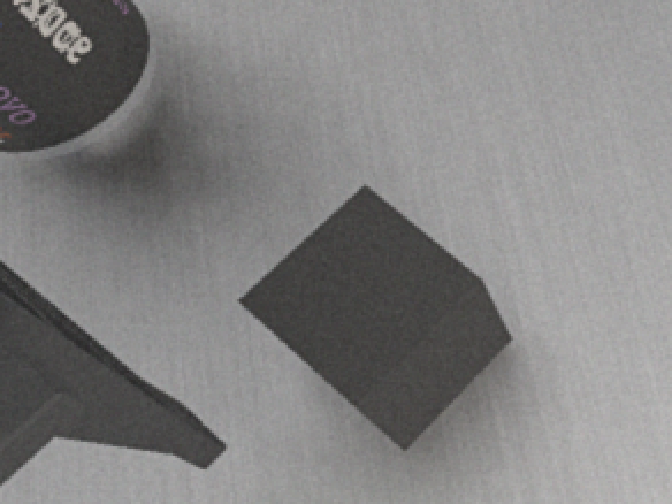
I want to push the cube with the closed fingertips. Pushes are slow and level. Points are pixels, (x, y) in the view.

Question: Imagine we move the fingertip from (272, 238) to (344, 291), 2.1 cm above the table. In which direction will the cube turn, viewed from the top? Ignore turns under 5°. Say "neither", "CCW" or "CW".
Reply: neither

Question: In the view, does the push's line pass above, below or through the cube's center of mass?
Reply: Through it

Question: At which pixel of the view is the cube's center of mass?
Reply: (385, 321)

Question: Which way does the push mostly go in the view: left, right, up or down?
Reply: right
